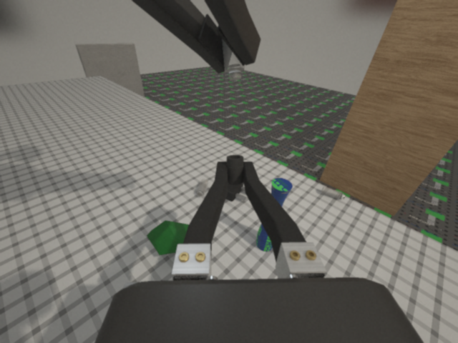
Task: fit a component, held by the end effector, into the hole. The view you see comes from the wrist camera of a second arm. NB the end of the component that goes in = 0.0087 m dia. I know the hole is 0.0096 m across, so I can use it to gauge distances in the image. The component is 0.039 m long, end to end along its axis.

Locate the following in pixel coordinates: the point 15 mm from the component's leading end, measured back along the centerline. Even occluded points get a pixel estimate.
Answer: (233, 56)

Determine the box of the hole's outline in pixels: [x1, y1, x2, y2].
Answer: [229, 155, 240, 158]

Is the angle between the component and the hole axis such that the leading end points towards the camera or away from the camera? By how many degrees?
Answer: Towards, 6 degrees

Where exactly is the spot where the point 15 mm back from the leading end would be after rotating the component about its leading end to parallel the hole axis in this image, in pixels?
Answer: (235, 55)

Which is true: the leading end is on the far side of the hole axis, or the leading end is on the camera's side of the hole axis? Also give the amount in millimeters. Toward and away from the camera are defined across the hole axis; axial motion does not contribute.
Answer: Unclear from this view: somewhere between 12.0 mm to the camera's side and 1.0 mm to the far side. I'd look again from closer, or from another side.

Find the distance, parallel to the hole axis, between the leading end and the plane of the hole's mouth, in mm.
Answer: 61.5 mm

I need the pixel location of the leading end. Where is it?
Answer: (235, 78)

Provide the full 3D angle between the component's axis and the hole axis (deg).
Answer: 8 degrees
